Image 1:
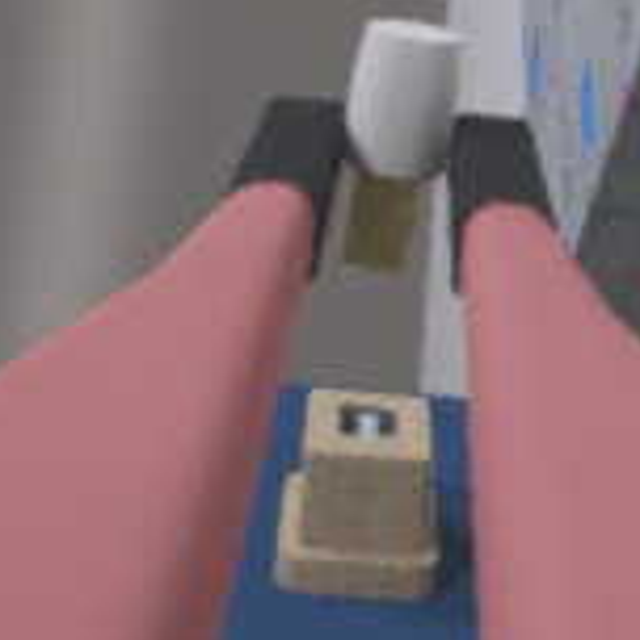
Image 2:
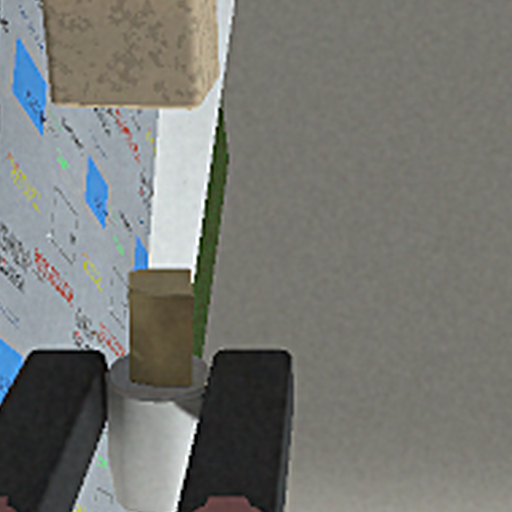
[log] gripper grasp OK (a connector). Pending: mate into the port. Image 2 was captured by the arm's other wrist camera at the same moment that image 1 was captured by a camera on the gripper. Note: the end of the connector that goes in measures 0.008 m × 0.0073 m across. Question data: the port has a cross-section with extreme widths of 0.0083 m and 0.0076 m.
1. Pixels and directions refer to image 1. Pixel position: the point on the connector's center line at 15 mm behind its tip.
(396, 142)
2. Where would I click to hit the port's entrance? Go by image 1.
(369, 421)
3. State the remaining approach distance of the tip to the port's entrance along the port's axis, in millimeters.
22 mm
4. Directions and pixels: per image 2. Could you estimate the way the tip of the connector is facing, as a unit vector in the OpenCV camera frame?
[0.08, -0.88, -0.48]
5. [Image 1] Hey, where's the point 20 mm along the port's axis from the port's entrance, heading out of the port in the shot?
(385, 270)
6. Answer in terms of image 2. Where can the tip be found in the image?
(160, 280)
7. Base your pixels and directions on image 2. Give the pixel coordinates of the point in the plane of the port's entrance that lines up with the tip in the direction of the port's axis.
(148, 93)
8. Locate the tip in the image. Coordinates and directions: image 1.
(377, 259)
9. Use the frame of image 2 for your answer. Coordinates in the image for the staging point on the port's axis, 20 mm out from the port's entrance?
(150, 264)
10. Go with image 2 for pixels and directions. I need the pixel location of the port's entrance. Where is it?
(139, 91)
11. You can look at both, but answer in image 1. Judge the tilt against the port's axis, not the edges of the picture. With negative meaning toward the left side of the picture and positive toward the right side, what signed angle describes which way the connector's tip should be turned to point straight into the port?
+4°
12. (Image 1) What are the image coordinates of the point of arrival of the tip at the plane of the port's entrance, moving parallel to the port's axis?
(360, 422)
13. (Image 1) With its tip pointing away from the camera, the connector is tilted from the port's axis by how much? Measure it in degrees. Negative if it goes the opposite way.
-1
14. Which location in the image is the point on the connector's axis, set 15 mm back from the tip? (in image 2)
(160, 393)
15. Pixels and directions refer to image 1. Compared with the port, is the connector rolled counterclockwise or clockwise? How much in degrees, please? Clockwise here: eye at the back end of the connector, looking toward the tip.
Can't tell exactly from this view: somewhere between 31° clockwise and 0°. I'd look again from closer, or from another side.
